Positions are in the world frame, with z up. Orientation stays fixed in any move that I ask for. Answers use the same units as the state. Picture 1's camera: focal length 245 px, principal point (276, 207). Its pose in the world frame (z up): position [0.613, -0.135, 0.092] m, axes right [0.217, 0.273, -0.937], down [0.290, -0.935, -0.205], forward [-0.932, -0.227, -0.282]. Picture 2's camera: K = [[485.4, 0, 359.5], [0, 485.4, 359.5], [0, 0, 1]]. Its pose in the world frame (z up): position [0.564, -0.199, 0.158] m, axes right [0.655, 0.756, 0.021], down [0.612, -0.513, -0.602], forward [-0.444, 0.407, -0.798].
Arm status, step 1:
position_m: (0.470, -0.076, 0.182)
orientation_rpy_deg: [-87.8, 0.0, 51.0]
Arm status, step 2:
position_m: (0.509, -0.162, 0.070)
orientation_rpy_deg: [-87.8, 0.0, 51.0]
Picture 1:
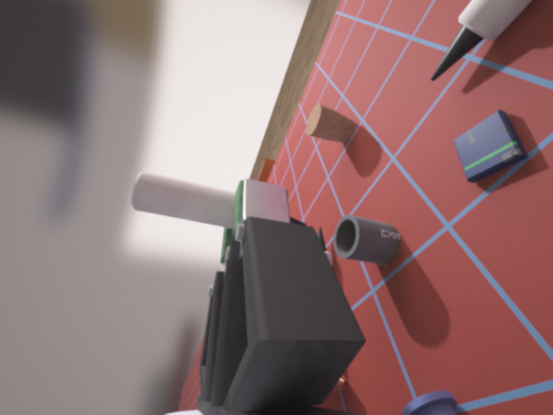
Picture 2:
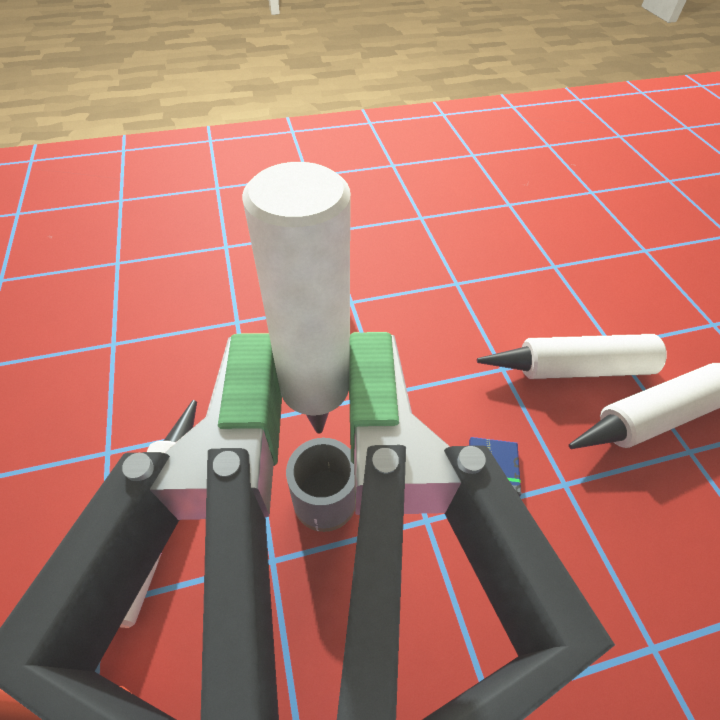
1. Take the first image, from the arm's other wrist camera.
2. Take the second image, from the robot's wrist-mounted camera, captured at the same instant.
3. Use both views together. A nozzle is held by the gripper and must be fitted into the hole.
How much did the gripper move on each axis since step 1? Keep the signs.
(0.039, -0.086, -0.112)
